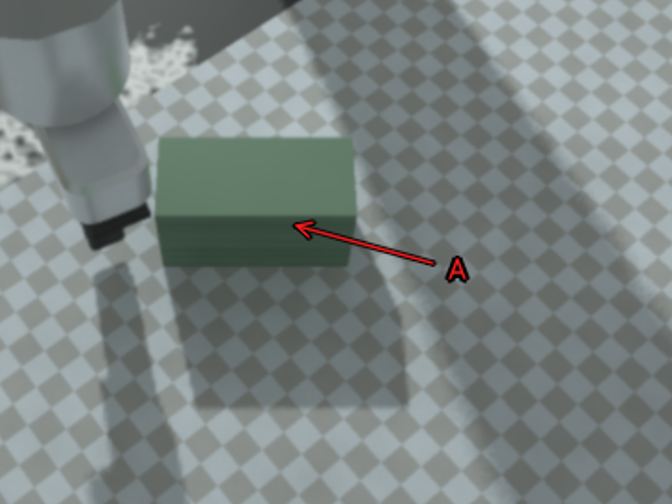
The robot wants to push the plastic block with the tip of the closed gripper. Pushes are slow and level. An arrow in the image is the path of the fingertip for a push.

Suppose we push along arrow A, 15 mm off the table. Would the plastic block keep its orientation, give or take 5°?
Yes.

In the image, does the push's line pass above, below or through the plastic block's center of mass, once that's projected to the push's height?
Through it

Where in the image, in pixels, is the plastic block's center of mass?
(255, 203)

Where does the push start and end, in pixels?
From (433, 263) to (296, 225)
